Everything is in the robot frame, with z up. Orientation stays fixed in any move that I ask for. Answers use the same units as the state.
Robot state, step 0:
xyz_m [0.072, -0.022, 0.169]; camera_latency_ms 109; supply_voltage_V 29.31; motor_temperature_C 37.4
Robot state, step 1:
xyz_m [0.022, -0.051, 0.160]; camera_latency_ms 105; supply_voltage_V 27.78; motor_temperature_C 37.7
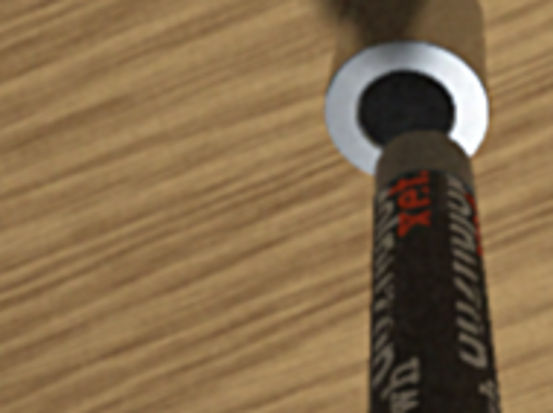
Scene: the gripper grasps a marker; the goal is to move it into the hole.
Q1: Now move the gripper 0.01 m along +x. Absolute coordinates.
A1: [0.032, -0.051, 0.160]
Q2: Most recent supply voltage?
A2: 27.78 V
